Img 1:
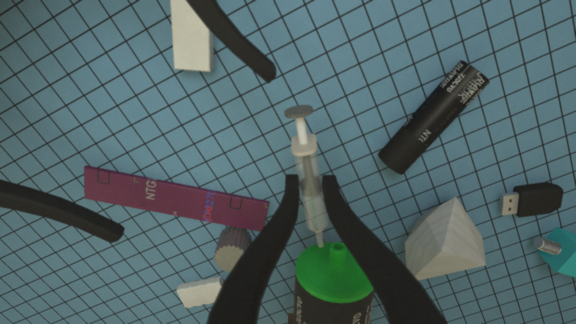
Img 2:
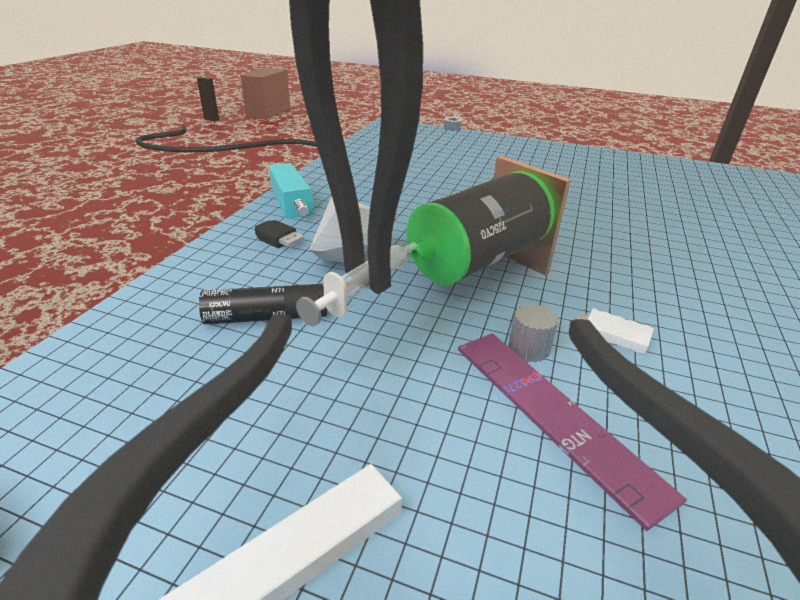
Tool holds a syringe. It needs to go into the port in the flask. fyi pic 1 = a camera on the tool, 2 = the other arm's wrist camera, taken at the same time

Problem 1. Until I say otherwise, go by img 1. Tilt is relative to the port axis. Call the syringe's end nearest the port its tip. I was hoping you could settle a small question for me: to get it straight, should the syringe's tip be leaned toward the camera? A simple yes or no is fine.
Yes
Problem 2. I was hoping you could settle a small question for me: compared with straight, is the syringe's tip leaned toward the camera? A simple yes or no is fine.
No
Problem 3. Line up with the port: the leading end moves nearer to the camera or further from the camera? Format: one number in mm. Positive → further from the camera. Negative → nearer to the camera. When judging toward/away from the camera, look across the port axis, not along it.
16
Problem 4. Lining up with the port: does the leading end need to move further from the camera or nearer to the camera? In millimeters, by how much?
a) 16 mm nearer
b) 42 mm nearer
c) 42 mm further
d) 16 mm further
d
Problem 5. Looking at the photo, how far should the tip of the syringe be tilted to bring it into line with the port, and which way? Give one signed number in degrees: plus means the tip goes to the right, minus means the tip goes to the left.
-11.0°
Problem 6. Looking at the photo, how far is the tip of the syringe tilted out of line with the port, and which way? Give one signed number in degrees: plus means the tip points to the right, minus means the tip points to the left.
11.0°
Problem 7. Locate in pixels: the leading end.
(320, 245)
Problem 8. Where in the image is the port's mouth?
(338, 246)
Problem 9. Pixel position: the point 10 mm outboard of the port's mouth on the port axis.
(339, 231)
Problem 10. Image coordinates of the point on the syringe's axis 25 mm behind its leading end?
(314, 203)
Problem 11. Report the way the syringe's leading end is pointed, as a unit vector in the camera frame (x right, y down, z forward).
[0.17, 0.88, 0.44]
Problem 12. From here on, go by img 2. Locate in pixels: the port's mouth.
(414, 254)
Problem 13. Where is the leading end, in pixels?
(414, 245)
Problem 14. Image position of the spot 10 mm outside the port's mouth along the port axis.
(400, 260)
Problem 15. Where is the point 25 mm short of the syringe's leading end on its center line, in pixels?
(382, 265)
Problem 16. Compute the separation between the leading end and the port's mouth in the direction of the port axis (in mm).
12
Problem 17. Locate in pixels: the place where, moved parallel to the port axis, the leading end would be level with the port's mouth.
(431, 238)
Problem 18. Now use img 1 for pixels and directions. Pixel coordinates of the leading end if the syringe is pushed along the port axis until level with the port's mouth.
(319, 263)
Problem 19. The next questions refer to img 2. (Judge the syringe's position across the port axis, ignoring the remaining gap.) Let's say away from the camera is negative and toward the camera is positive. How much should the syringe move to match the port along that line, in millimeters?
-18 mm
